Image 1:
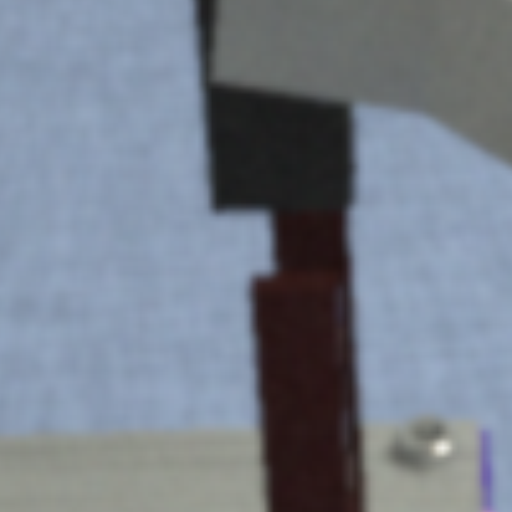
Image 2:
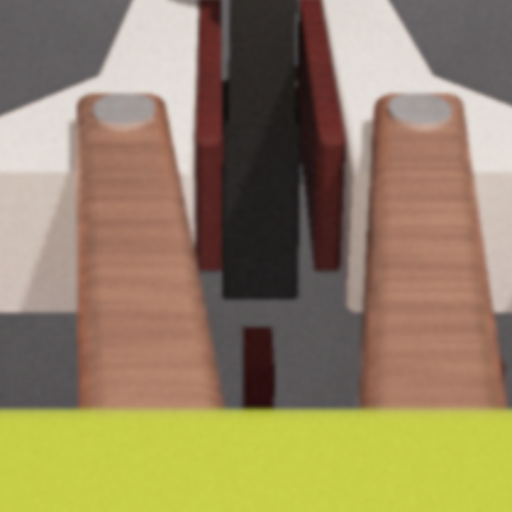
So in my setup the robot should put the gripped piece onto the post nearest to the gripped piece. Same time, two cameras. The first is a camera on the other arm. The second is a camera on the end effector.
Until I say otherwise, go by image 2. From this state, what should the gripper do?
It's lined up and straight, so slide it straight on.
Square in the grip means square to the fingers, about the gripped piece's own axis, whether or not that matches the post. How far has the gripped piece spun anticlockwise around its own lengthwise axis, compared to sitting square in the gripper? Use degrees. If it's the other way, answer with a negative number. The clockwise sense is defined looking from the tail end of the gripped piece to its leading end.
0
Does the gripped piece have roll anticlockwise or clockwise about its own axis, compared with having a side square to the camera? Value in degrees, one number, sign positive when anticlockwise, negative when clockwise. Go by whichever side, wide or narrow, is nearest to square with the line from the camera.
2
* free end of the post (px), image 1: (293, 281)
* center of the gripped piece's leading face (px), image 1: (285, 191)
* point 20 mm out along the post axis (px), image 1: (277, 52)
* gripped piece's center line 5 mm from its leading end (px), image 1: (281, 133)
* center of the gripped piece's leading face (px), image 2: (258, 271)
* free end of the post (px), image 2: (258, 346)
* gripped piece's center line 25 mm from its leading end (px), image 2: (260, 27)
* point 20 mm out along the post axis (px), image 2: (260, 159)
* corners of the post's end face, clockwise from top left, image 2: (242, 327), (272, 327), (275, 367), (243, 367)
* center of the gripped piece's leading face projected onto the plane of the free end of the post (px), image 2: (257, 345)
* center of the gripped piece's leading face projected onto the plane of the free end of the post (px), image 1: (291, 282)
